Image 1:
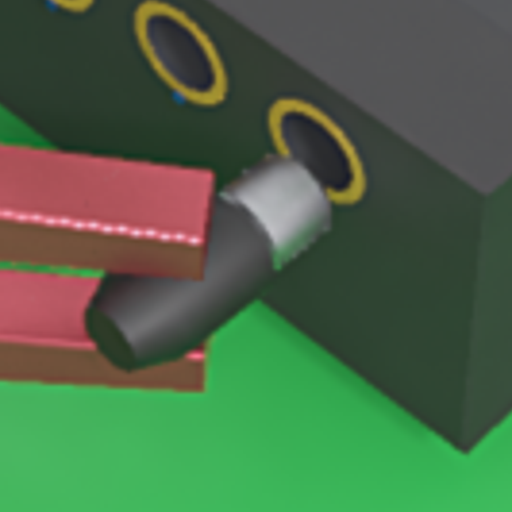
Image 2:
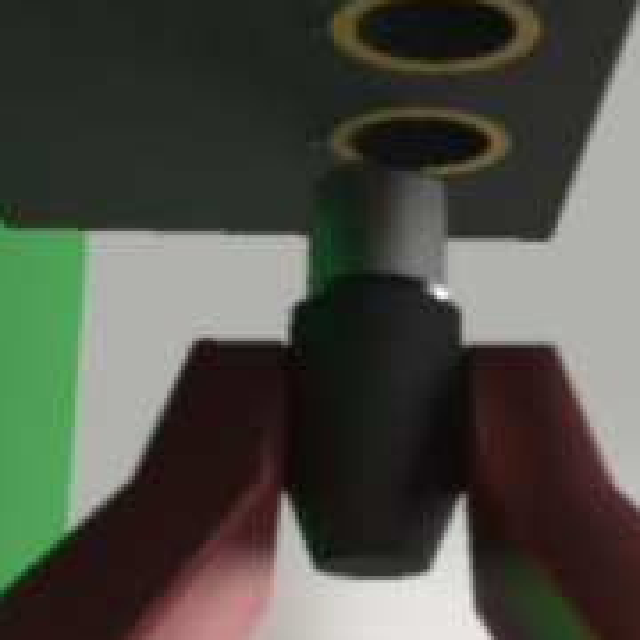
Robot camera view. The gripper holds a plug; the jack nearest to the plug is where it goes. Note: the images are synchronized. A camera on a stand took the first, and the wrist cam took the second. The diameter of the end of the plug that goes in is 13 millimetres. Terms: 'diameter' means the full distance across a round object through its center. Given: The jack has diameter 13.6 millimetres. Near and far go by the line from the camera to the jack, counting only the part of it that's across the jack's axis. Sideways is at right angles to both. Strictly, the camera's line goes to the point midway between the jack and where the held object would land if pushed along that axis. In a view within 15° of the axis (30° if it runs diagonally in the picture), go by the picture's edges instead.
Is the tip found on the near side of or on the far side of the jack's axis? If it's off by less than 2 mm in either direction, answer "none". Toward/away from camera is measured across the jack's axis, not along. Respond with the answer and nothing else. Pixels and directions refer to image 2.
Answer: none
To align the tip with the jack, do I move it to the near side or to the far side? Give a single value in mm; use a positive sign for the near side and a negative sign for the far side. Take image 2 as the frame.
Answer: 0.8
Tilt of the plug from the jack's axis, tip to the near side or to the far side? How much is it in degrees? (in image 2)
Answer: 2° to the far side
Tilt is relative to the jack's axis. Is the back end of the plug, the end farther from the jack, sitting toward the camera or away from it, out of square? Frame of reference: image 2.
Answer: Toward the camera
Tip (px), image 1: (306, 185)
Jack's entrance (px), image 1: (316, 151)
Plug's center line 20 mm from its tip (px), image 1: (202, 266)
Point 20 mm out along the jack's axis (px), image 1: (217, 235)
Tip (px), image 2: (378, 175)
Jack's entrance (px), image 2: (419, 142)
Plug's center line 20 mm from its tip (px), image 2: (375, 378)
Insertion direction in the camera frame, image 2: [0.01, -0.95, 0.31]
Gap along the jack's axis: 3.0 mm
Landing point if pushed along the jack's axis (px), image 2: (378, 145)
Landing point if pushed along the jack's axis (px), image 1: (321, 172)
